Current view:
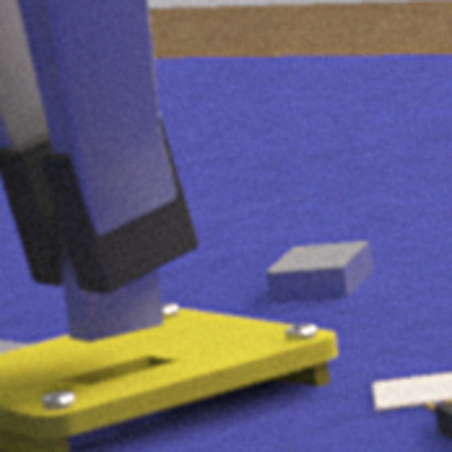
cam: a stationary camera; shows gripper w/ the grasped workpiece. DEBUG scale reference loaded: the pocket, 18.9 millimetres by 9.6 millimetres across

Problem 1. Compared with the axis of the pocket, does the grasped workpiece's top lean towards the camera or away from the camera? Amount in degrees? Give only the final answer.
0°
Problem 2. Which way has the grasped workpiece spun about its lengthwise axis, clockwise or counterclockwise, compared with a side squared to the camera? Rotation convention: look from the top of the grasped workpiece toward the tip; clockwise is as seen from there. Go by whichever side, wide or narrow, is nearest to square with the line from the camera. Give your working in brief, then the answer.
Across its tip, its midline runs from (79, 341) to (154, 323)
Square to the camera, that would run from (71, 337) to (162, 327)
So it's rolled about 33° counterclockwise
So: counterclockwise
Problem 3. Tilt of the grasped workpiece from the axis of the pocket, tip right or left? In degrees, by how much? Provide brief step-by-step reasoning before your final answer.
Tip at (117, 332)
10 mm back along its center line: (110, 274)
If it were straight, that would be at (108, 275)
The difference has a component of 1.6 px right
At about 5.87 px/mm, that's 1.6 / 5.87 = 0.3 mm
Its top leans asin(0.3 / 10) = 2° that way, so its tip points left
So: left, 2°
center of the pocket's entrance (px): (118, 370)
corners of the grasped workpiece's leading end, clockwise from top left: (69, 339), (144, 321), (164, 325), (89, 343)
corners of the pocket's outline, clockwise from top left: (57, 380), (147, 355), (179, 360), (88, 386)
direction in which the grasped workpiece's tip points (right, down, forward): [0.11, 0.99, 0.08]
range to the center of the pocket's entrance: 62.6 cm
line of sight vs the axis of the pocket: 78°
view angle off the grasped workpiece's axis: 79°
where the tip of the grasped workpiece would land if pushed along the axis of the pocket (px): (122, 370)
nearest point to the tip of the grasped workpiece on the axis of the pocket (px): (113, 332)
